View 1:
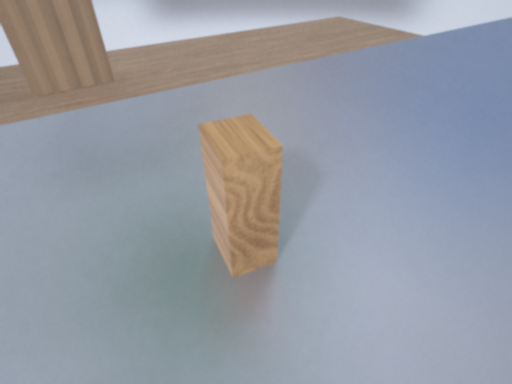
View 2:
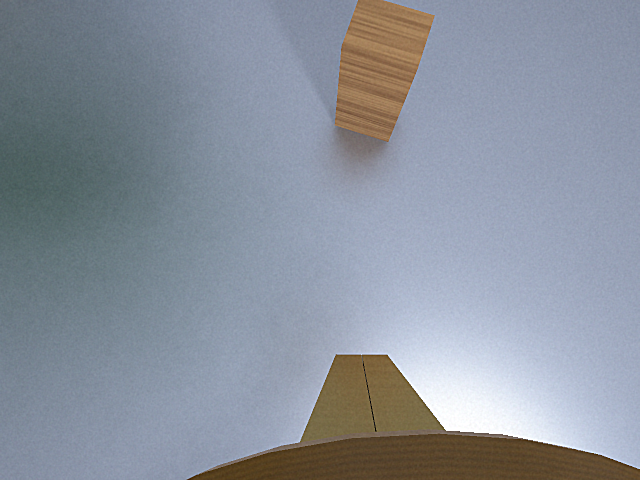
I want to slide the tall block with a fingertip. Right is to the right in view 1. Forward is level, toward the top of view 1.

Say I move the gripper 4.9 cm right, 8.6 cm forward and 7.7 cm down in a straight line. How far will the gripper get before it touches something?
All the way
